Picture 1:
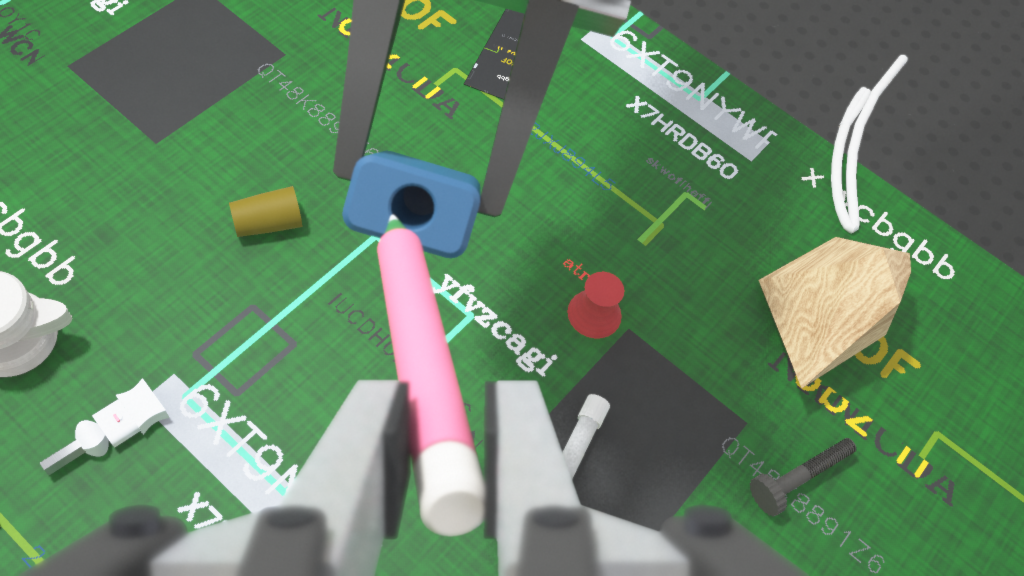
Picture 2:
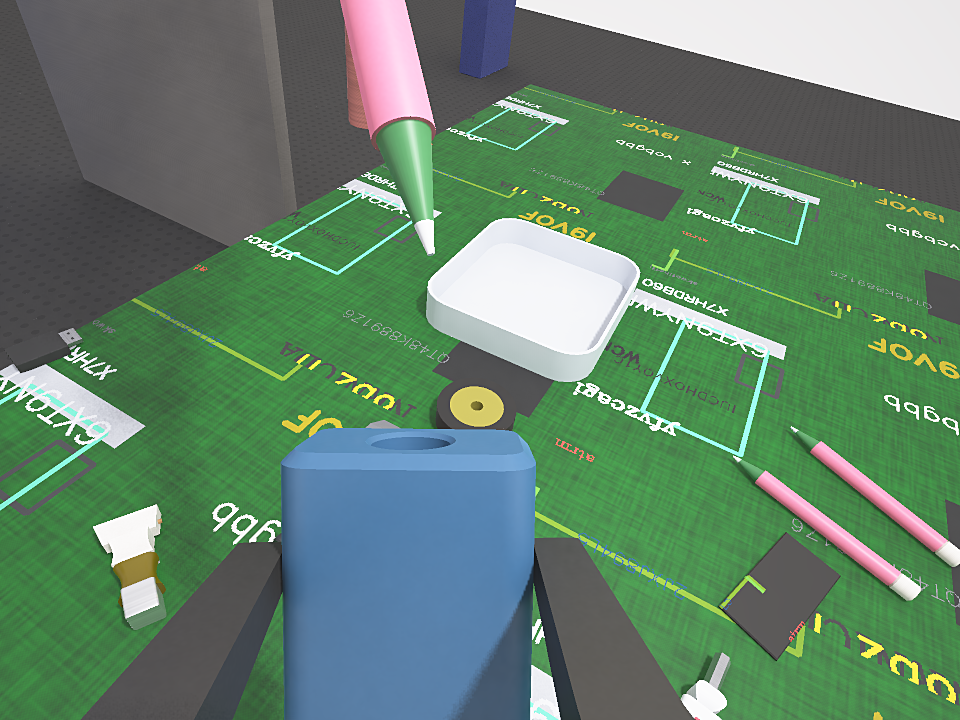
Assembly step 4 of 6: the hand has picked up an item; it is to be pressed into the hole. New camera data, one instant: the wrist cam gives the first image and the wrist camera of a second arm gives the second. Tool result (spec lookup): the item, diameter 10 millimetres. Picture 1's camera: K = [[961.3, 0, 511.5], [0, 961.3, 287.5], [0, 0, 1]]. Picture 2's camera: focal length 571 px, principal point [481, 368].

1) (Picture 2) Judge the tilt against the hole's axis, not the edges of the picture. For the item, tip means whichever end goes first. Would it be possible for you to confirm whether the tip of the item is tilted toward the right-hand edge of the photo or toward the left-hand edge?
It is tilted toward the right-hand edge.

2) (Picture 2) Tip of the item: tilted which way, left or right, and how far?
12.5° to the right

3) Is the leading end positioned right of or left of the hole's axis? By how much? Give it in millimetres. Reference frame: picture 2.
2.8 mm right

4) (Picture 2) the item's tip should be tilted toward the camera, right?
no
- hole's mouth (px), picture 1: [412, 207]
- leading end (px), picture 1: [392, 217]
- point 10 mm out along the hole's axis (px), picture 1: [409, 211]
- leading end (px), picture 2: [431, 254]
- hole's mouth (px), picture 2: [411, 440]
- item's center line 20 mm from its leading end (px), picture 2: [402, 132]
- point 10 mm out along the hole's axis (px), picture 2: [411, 374]
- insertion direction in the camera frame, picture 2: [-0.01, 1.00, 0.08]
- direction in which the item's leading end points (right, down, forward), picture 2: [0.23, 0.96, -0.15]
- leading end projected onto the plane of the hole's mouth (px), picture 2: [429, 439]
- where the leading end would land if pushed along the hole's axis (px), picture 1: [402, 207]

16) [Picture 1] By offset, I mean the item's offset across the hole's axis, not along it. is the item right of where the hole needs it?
no

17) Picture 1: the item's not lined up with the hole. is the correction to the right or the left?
to the right
